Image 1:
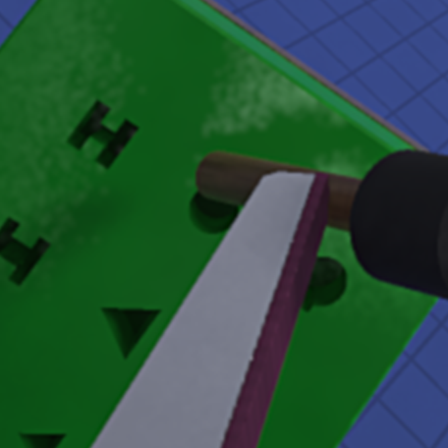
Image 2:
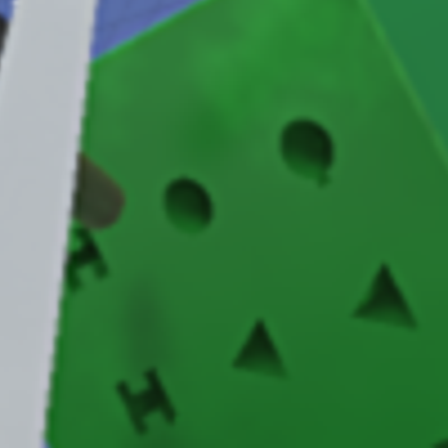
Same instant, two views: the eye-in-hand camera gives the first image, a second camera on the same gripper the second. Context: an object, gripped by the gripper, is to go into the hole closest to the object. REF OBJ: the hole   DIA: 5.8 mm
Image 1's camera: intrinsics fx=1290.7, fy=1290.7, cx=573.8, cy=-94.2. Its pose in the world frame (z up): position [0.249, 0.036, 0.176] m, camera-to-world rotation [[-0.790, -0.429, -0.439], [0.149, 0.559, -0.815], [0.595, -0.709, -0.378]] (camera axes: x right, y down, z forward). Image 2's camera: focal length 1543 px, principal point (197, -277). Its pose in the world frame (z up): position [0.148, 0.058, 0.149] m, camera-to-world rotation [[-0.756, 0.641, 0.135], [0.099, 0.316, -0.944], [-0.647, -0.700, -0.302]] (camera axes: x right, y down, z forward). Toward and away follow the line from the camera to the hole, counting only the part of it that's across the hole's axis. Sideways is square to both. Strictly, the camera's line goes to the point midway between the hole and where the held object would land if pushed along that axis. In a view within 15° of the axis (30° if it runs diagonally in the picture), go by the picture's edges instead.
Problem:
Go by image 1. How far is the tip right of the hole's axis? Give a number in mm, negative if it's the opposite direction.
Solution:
0.6
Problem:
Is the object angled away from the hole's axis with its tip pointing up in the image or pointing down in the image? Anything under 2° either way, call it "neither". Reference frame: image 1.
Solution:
neither
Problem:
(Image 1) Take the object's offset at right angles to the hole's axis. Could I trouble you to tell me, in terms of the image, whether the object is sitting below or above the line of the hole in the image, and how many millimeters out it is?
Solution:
Above, 5.2 mm
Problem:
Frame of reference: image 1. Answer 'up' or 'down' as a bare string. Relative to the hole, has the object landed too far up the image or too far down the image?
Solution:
up
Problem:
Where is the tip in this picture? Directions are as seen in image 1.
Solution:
(216, 174)
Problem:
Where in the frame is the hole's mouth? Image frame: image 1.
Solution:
(214, 209)
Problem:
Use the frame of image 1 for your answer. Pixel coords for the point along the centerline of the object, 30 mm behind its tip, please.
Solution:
(389, 213)
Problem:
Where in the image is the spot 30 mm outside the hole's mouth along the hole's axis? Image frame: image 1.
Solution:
(198, 261)
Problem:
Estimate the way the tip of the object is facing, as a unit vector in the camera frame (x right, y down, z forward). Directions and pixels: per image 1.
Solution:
[-0.73, 0.02, 0.68]
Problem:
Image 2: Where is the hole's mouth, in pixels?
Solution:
(187, 206)
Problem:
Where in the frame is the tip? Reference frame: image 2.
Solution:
(98, 202)
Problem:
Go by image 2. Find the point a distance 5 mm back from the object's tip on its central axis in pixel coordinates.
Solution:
(85, 192)
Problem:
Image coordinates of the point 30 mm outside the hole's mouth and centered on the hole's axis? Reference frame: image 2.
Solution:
(11, 320)
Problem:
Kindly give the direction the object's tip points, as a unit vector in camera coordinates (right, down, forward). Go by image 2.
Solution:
[0.19, 0.46, 0.87]
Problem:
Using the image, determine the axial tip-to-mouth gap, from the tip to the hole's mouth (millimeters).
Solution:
9.4 mm
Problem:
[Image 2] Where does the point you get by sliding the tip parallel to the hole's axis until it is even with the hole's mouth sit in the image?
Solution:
(148, 173)
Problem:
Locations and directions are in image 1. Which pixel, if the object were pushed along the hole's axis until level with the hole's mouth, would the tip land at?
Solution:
(220, 163)
